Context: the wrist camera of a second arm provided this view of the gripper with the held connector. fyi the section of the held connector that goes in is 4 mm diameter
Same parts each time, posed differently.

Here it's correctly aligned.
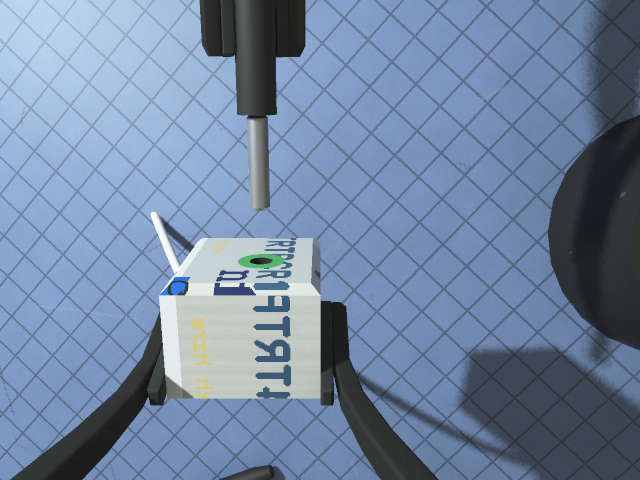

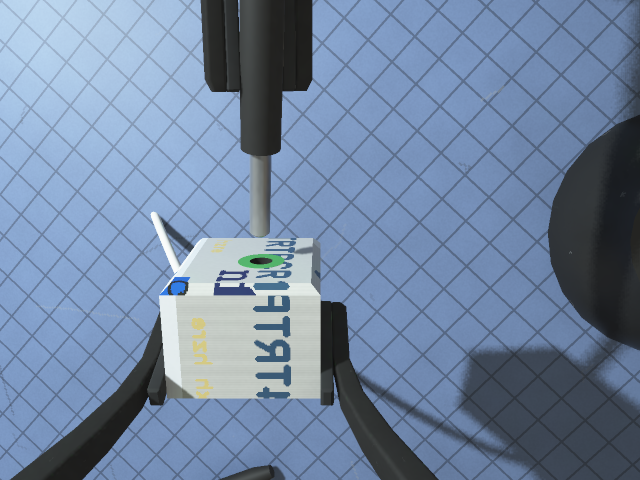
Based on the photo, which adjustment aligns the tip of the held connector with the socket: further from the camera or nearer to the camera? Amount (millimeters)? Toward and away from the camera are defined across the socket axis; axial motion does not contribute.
nearer, 1.1 mm
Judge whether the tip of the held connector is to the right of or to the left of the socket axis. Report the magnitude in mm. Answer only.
left, 0.1 mm
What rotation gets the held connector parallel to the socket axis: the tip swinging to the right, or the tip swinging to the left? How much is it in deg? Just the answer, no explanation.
right, 2°
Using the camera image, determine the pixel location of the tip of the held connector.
(259, 233)
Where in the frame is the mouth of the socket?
(261, 261)

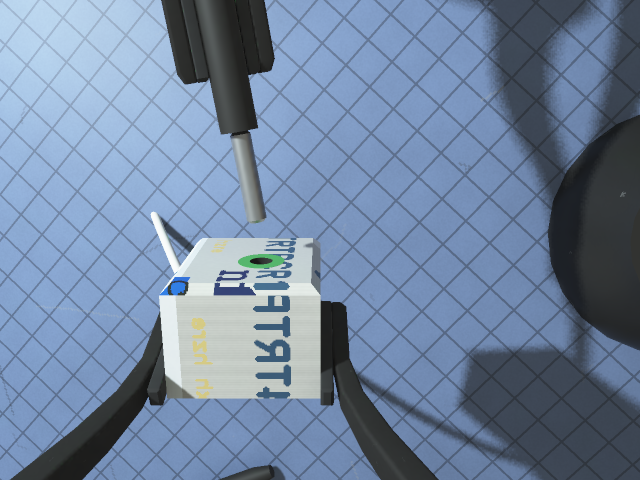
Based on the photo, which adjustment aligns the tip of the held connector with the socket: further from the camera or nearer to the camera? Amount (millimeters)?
nearer, 2.9 mm
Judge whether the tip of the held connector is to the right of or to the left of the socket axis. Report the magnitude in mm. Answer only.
left, 0.5 mm
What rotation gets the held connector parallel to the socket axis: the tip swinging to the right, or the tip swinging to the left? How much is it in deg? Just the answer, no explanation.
left, 9°
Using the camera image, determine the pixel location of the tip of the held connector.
(257, 221)
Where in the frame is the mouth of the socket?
(261, 261)

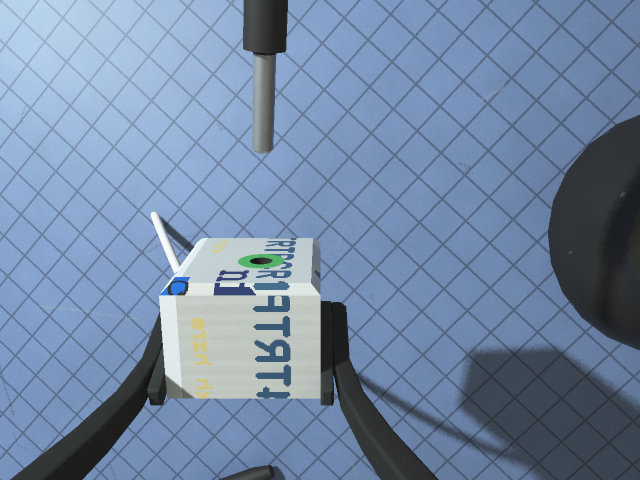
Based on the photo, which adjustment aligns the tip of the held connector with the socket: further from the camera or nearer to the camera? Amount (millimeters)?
further, 2.7 mm
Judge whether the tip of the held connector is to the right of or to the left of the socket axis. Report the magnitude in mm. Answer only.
right, 0.8 mm
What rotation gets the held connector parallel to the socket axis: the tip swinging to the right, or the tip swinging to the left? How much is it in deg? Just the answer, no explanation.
right, 3°
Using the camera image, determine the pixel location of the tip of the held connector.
(262, 151)
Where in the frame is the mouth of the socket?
(261, 261)

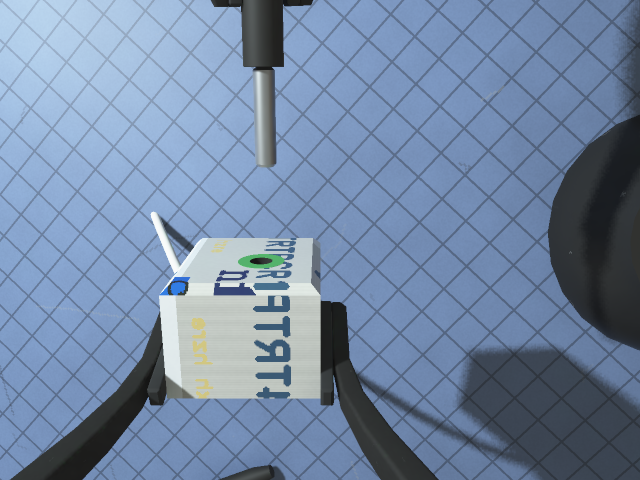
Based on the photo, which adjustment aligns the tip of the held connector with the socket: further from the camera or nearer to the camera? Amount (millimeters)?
further, 1.0 mm
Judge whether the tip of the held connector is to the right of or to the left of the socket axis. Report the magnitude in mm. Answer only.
right, 1.4 mm
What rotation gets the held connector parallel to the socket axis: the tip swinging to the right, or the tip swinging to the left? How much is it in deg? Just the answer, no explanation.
0°
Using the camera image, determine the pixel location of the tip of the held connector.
(266, 166)
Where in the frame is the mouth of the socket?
(261, 261)

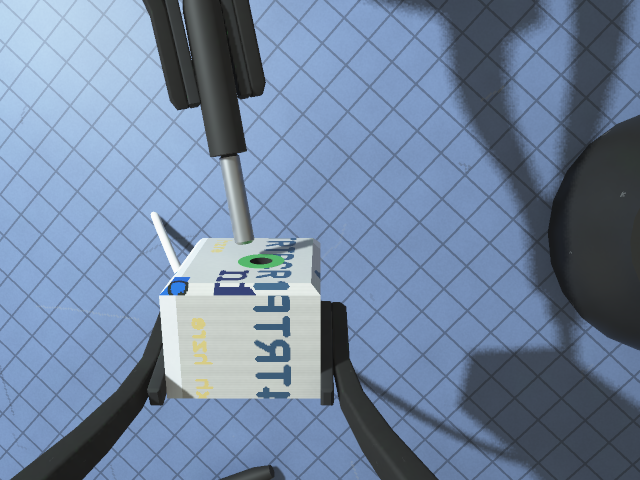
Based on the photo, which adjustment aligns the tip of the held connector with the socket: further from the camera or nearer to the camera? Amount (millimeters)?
nearer, 2.6 mm
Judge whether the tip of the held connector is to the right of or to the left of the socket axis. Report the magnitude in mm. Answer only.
left, 3.1 mm
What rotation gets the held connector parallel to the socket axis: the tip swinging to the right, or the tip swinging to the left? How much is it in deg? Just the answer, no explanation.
left, 8°
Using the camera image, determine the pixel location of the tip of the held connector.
(245, 243)
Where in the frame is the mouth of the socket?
(261, 261)

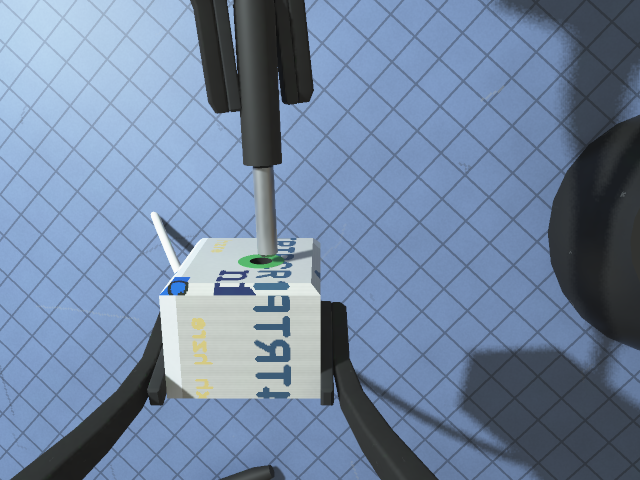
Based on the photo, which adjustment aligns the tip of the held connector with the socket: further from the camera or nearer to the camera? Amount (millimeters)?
further, 1.0 mm
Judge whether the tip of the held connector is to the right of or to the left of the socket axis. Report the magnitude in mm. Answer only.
right, 1.3 mm
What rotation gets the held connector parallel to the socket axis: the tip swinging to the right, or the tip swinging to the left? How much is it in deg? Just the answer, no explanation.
left, 2°
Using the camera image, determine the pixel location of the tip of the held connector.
(267, 255)
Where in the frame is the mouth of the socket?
(261, 261)

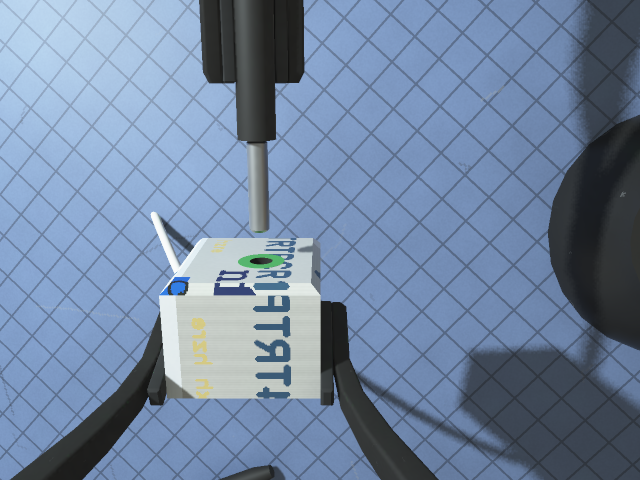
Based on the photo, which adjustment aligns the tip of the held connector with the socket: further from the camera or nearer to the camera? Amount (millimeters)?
nearer, 1.3 mm
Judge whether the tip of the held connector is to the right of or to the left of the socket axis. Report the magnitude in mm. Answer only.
left, 0.2 mm
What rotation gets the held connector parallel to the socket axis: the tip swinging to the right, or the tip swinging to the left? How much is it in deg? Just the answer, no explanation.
0°
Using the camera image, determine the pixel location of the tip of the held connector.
(259, 231)
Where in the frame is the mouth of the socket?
(261, 261)
